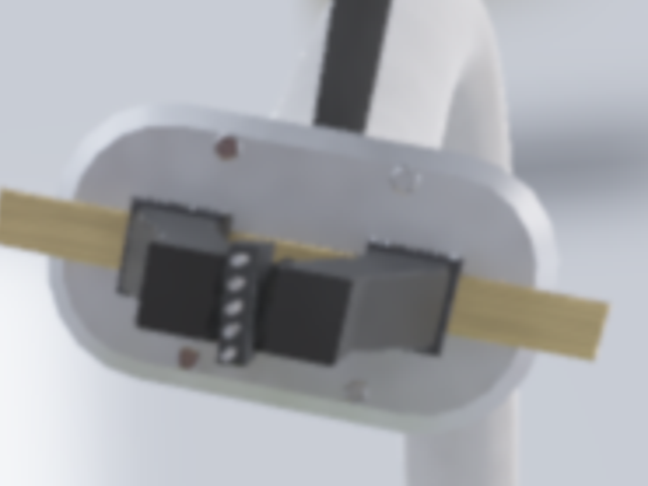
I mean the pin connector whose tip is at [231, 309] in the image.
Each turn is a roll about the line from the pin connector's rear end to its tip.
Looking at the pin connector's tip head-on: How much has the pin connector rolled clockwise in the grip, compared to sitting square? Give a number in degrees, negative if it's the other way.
-4.7
